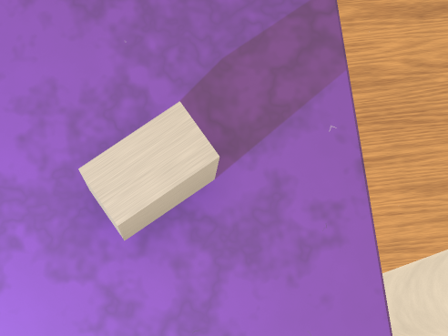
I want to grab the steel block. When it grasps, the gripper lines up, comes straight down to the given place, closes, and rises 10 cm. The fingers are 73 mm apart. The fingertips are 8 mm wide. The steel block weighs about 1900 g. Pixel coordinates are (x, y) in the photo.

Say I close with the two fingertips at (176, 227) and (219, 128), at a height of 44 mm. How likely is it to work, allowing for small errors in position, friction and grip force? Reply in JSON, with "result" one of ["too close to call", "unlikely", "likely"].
{"result": "unlikely"}
